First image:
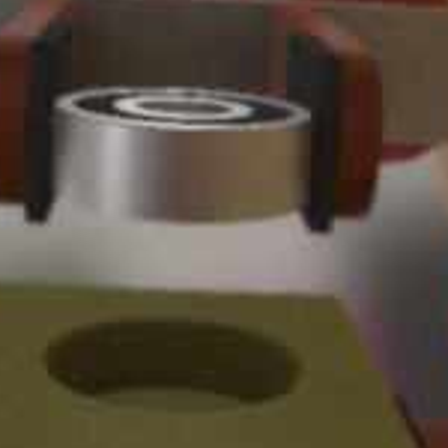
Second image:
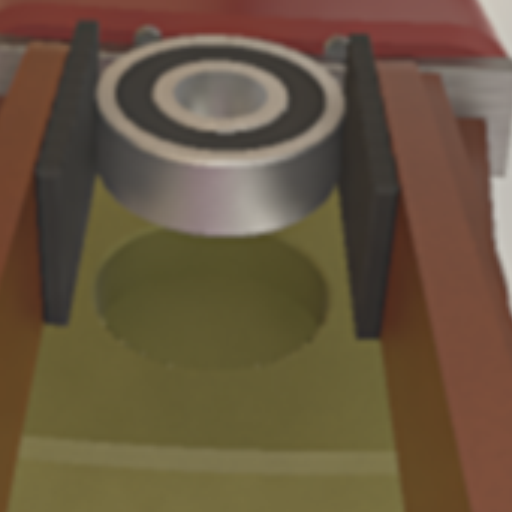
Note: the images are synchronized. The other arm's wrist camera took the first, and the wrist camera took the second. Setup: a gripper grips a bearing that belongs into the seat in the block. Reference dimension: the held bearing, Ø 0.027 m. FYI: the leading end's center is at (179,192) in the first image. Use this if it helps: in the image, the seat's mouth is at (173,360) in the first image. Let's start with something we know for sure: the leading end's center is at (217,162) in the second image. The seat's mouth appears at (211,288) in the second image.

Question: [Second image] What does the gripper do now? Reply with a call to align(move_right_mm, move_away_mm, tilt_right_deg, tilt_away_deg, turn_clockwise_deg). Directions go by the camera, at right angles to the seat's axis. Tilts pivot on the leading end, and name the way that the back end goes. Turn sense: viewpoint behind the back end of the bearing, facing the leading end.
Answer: align(-0.2, -0.1, 0, 0, 0)
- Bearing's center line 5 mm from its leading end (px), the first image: (181,145)
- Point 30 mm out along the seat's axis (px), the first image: (186,86)
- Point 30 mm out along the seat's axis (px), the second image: (219,76)
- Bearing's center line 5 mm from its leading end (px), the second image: (219,124)
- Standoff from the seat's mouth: 18.8 mm
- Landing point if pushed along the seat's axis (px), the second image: (213,288)
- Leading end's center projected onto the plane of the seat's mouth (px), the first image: (171,360)
